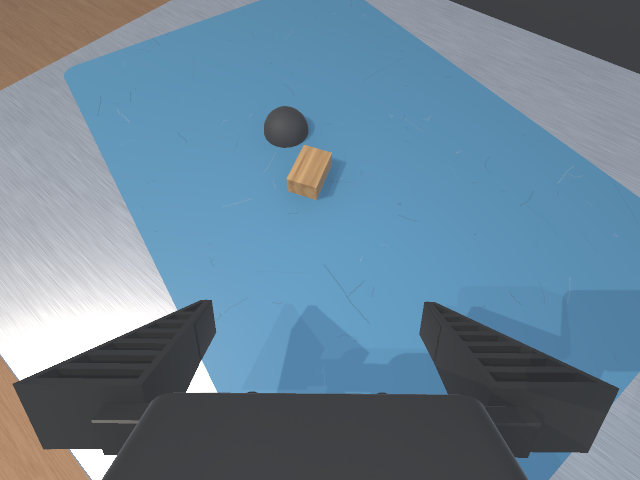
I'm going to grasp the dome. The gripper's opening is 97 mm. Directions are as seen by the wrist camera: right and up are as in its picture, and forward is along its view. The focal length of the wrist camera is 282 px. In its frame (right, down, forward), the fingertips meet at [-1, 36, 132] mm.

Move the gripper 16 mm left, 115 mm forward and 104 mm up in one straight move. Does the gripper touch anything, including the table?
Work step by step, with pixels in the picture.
Path of the gripper's tip: [318, 317] to [300, 162]
Height above the table: 53 mm to -7 mm
After 121 mm, a finger hits the table at [241, 193].
Answer: Yes.
